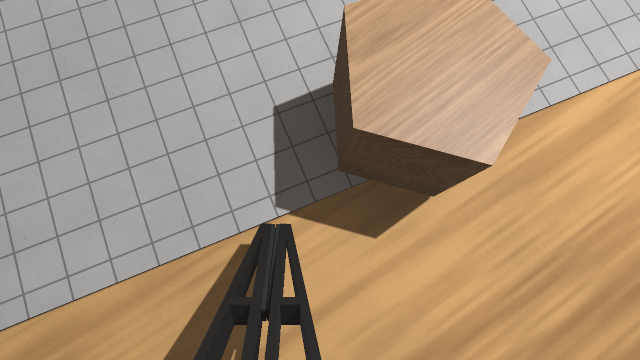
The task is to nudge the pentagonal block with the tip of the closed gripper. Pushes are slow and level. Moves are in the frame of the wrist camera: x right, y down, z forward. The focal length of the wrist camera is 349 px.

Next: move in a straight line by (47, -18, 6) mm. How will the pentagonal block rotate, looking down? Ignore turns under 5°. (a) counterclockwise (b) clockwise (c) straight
a

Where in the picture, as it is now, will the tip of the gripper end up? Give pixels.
(414, 174)

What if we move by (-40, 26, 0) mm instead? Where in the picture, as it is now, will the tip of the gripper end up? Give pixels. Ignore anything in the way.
(154, 308)
